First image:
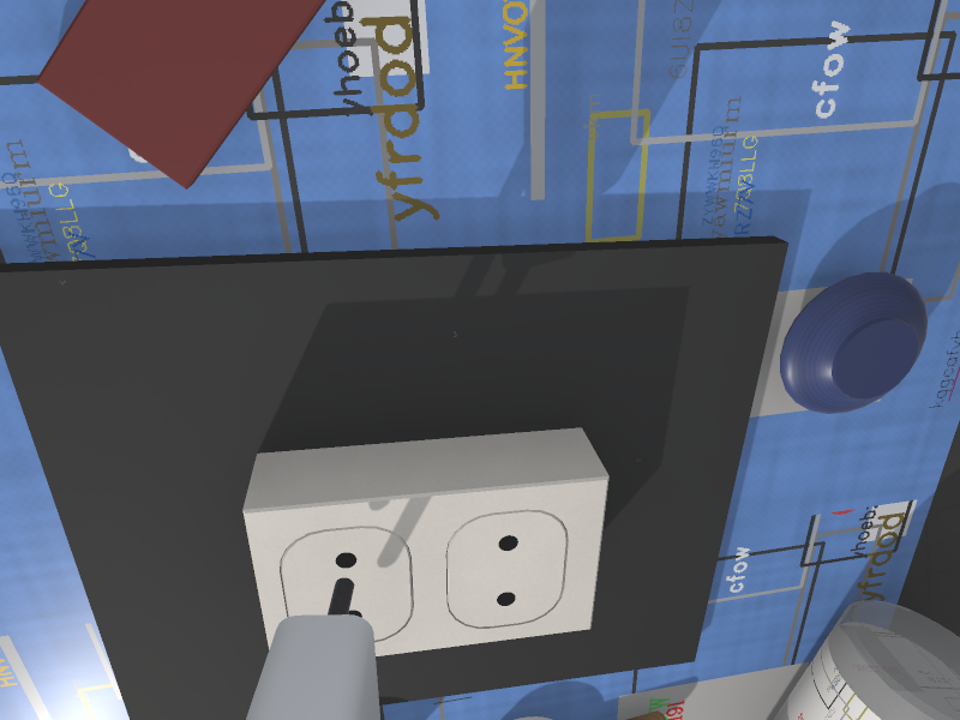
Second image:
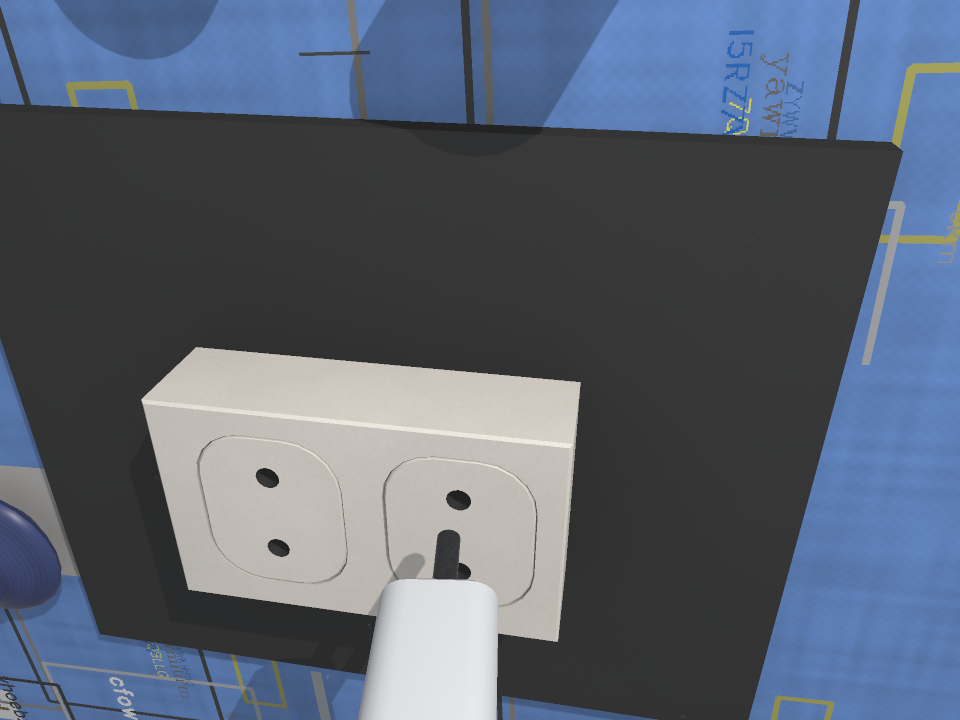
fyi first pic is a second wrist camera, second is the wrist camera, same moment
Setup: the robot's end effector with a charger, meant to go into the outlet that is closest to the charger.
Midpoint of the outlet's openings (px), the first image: (349,589)
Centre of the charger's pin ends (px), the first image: (348,615)
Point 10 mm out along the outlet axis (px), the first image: (348,621)
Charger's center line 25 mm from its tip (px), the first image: (328,710)
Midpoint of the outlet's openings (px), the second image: (458,537)
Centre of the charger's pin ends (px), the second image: (450,571)
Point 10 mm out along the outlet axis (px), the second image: (448,572)
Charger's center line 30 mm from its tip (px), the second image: (437,714)
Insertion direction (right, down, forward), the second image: [0.17, -0.48, 0.86]
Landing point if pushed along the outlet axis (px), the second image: (459,540)
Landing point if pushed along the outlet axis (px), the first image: (348,586)

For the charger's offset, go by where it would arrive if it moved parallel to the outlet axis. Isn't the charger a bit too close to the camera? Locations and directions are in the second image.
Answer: No

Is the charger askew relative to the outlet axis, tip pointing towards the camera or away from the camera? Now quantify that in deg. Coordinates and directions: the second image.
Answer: Towards, 1 degree

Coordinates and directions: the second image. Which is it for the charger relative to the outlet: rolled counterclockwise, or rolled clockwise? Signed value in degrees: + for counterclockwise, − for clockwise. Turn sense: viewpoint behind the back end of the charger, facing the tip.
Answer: 0

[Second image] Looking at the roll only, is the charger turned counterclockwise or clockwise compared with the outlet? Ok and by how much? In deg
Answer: 0 degrees

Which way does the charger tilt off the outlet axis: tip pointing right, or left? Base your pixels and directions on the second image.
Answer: Left

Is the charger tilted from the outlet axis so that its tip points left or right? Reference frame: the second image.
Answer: Left
